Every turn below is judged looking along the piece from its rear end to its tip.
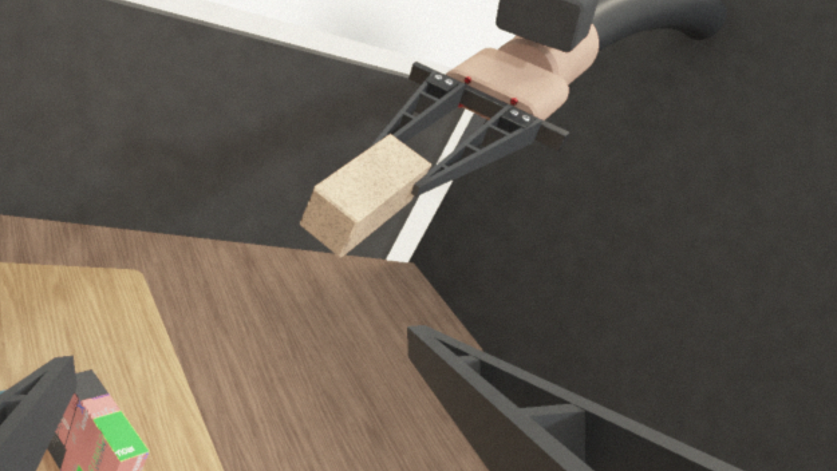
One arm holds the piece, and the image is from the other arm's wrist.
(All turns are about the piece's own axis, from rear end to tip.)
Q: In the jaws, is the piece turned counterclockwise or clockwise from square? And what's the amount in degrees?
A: counterclockwise, 9.9°
